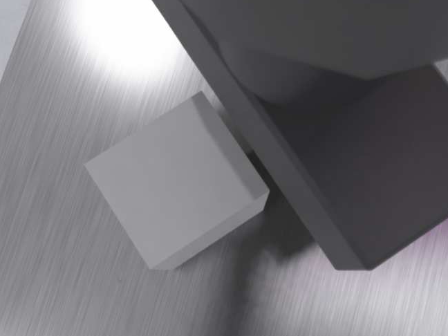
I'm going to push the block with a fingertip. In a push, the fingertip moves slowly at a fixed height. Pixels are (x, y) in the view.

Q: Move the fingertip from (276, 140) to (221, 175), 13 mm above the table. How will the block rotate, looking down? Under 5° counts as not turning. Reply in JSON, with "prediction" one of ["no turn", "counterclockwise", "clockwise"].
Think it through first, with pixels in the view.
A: In the view, it goes mostly left.
The center of mass is at (185, 190). Projected to the push's height, it's at (189, 195).
The push's line passes through the center of mass.
Pushing left, through the center of mass, slides it with almost no turn.
Answer: {"prediction": "no turn"}
